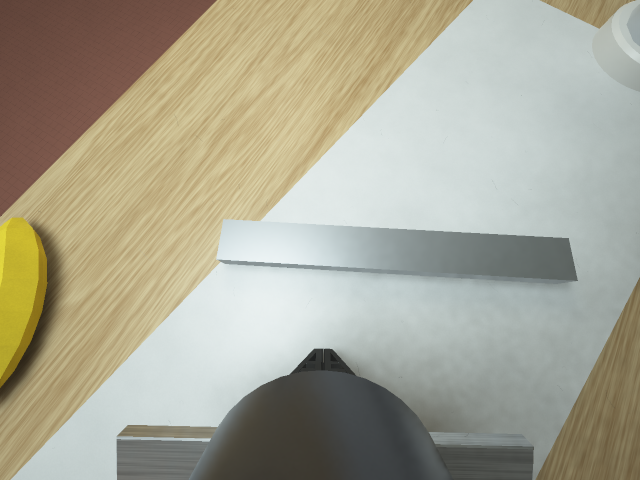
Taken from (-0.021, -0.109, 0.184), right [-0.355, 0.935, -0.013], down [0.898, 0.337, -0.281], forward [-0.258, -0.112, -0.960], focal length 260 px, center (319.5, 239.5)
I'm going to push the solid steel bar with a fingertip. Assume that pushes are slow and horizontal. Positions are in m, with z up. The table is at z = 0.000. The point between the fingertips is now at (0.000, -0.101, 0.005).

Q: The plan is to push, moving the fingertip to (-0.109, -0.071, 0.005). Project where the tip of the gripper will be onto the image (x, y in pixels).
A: (413, 218)

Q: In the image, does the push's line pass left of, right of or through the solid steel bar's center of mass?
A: Through it

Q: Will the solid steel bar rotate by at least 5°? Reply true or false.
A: false

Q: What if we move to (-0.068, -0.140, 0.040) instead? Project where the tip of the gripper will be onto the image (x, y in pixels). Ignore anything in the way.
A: (301, 218)

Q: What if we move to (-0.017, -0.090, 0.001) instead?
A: (346, 332)
